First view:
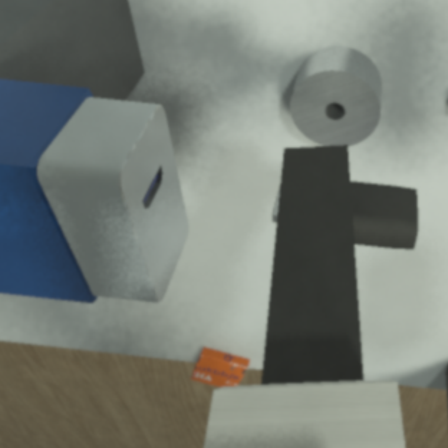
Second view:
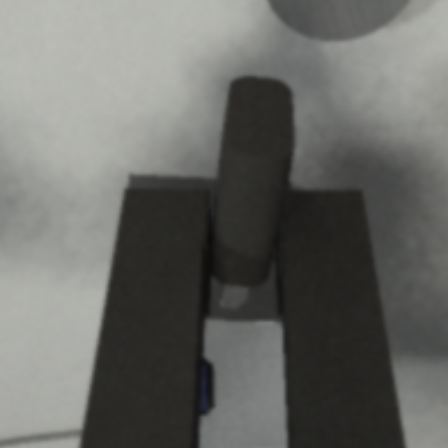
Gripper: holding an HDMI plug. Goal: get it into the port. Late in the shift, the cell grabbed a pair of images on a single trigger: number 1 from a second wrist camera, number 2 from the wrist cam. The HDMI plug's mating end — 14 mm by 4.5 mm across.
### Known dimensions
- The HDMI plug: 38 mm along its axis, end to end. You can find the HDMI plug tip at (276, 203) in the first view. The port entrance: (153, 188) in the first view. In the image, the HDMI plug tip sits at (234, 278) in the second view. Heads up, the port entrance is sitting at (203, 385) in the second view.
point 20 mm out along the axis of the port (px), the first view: (228, 196)
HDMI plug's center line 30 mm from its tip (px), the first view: (385, 215)
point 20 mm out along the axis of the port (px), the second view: (211, 329)
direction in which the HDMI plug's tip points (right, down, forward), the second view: [-0.13, 0.66, 0.74]
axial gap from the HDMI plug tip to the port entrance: 32.4 mm
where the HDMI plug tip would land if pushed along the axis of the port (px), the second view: (217, 376)
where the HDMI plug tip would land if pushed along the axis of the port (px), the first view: (158, 191)
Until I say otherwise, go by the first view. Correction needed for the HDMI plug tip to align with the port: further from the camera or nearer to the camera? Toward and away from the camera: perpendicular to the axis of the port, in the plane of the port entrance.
nearer
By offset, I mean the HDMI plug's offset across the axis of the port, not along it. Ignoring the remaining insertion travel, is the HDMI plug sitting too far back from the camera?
Yes.
